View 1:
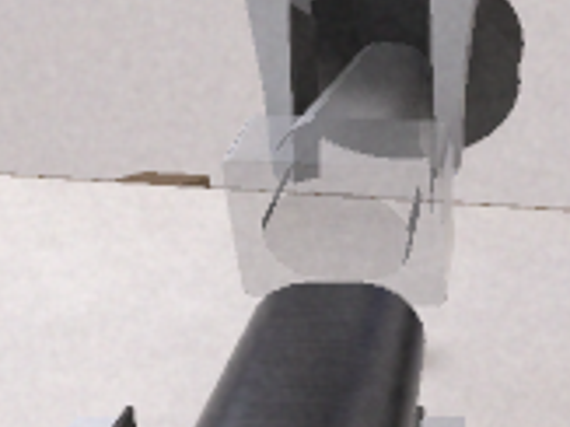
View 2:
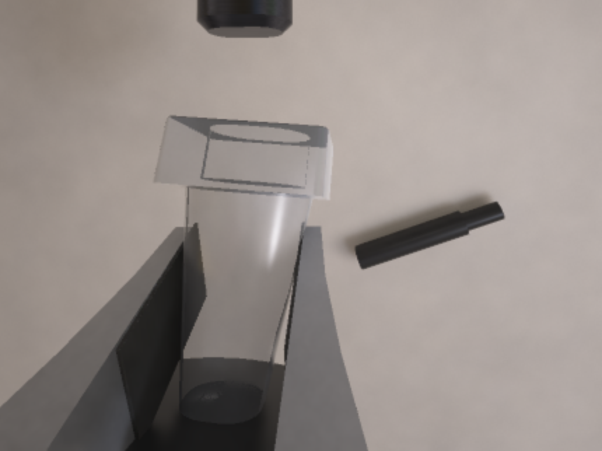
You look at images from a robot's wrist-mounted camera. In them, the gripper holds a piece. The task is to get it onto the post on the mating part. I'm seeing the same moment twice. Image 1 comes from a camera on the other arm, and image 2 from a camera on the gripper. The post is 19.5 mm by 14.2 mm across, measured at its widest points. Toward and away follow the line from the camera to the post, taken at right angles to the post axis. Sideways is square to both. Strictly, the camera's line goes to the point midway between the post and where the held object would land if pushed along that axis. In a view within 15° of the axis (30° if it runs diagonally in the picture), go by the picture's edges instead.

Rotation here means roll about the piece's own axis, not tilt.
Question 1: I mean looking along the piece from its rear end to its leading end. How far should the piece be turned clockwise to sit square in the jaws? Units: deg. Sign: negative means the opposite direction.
2
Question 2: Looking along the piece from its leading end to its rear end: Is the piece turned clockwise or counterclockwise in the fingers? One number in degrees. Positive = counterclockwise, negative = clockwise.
-2
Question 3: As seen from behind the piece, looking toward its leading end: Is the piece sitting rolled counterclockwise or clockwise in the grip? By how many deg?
counterclockwise, 2 degrees
